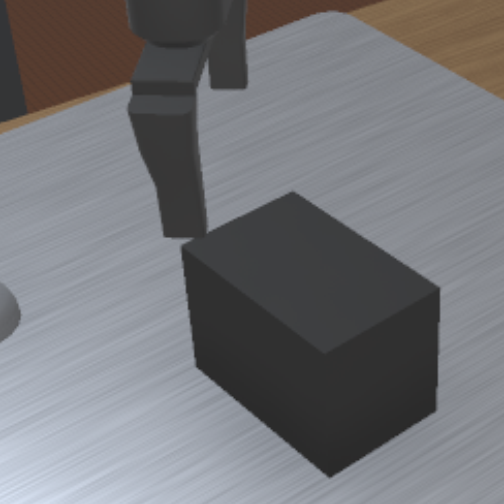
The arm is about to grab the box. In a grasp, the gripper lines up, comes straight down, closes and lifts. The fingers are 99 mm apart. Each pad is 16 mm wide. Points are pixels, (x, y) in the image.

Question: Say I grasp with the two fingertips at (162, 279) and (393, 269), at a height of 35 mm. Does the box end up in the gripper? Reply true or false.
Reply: false
